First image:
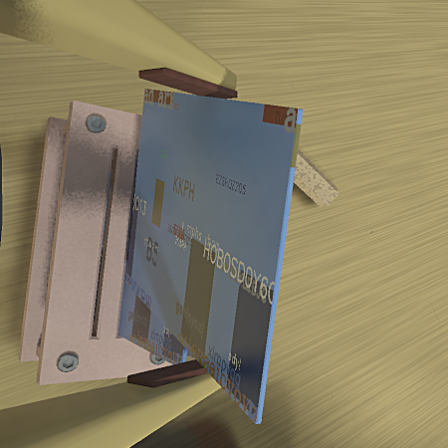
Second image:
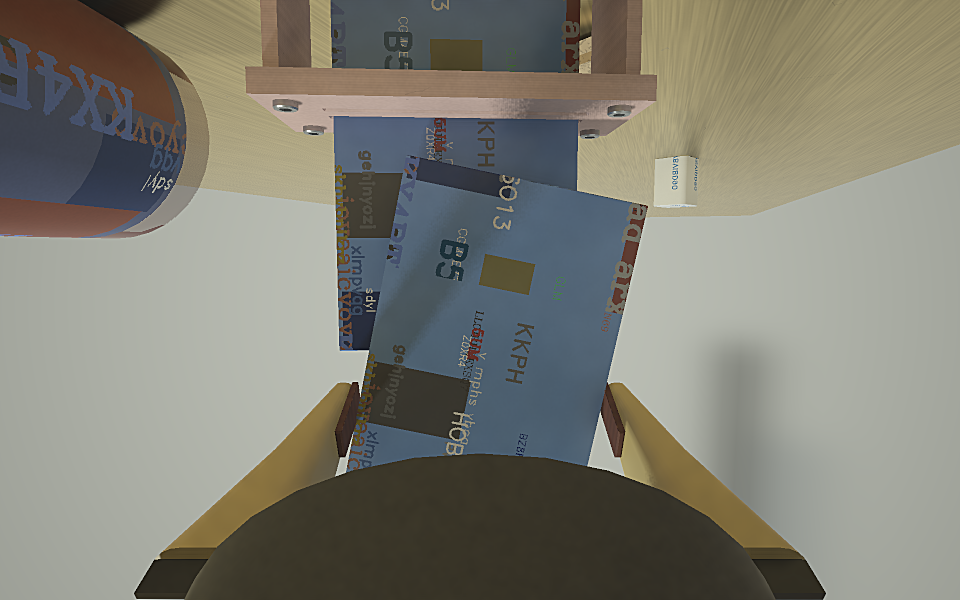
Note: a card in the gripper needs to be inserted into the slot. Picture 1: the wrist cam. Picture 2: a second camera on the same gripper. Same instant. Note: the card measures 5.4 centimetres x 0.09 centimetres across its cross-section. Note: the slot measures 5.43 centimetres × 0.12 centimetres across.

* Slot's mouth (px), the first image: [105, 241]
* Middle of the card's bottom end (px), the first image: [136, 188]
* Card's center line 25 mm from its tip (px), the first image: [165, 204]
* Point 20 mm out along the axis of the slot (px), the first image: [125, 243]
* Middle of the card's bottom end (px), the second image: [527, 180]
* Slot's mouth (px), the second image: [458, 112]
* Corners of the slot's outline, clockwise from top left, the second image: [331, 109], [581, 113], [580, 114], [332, 110]
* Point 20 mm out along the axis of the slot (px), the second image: [458, 208]
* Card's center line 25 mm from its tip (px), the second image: [504, 291]
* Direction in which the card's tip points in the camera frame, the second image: [0.20, -0.97, -0.09]
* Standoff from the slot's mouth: 14 mm
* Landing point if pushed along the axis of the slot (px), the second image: [528, 116]
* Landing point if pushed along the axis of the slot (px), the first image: [123, 190]
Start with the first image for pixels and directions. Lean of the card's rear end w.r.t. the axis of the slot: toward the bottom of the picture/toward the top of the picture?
Down
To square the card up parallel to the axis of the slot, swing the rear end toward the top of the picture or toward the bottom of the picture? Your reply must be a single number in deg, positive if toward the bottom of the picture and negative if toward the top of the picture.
-12
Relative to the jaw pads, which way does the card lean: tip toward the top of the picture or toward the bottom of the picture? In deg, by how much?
12° up
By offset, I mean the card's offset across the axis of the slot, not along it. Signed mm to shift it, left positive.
4 mm
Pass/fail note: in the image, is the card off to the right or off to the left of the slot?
Off to the right
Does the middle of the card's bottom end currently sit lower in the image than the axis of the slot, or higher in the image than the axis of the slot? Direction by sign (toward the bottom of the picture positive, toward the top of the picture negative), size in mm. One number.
-15
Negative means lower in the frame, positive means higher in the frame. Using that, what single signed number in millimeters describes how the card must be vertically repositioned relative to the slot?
-15 mm
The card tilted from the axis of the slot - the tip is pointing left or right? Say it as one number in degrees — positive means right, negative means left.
1
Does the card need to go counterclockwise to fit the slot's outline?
No
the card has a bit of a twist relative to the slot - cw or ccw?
ccw
